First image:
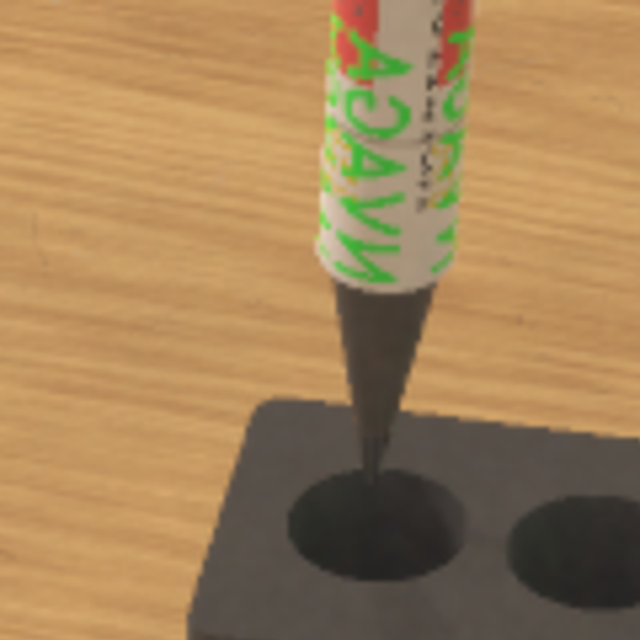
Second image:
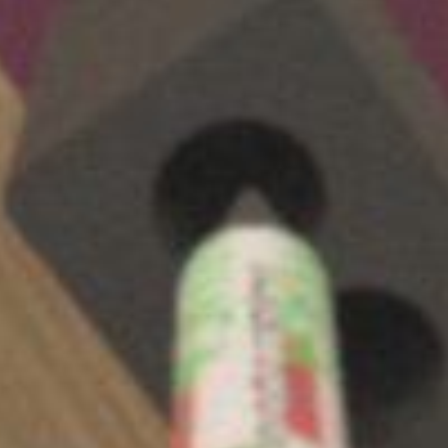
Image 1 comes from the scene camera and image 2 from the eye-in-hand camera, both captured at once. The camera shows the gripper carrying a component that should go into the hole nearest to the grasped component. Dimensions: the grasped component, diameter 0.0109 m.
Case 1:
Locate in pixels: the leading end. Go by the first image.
(369, 481)

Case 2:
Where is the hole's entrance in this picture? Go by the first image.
(378, 524)

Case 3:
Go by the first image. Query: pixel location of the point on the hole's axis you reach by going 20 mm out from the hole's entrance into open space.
(388, 328)

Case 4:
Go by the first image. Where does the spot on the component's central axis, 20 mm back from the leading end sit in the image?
(383, 288)

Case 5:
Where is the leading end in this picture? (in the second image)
(250, 193)

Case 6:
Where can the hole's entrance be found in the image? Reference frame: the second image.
(240, 205)

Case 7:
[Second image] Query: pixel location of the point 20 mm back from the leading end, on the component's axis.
(253, 278)

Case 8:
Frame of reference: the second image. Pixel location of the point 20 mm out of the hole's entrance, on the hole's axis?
(245, 280)

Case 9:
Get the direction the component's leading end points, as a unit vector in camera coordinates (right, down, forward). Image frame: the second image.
[-0.04, -0.41, 0.91]

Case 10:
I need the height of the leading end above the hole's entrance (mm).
3.0

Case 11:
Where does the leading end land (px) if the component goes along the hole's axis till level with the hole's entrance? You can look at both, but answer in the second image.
(249, 182)

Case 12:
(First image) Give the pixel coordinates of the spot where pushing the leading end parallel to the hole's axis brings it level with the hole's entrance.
(368, 509)

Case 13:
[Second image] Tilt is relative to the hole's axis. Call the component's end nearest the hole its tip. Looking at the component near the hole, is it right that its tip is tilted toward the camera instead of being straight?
Yes

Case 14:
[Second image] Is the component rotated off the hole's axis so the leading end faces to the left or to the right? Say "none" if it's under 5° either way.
none

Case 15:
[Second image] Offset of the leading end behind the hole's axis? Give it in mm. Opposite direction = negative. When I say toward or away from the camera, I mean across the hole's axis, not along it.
-1.9

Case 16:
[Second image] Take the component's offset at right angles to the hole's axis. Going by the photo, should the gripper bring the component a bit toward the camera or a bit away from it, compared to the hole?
A bit away from the camera, 1.9 mm.

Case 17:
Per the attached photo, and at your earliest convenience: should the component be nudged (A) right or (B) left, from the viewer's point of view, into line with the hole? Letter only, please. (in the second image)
B

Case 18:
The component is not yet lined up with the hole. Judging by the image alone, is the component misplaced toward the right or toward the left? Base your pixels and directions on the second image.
Toward the right

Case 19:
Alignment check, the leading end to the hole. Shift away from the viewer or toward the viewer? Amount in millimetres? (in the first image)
1.9 mm toward

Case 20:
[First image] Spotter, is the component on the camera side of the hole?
No

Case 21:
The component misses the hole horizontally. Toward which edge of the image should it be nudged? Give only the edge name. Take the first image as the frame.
right
